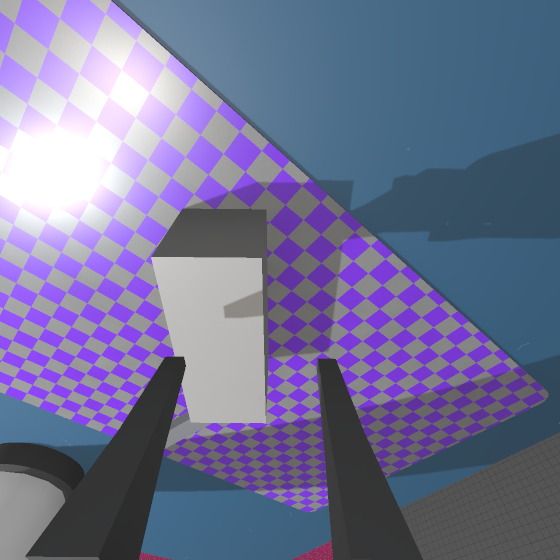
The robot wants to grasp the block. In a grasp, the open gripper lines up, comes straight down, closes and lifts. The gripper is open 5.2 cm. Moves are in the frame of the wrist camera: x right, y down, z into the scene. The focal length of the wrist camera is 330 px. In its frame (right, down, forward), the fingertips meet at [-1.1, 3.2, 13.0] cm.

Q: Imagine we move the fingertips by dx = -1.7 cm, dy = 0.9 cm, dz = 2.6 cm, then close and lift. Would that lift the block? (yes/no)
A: no

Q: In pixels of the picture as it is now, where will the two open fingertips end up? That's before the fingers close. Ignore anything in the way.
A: [164, 366] and [274, 368]

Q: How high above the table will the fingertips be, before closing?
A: 5.7 cm
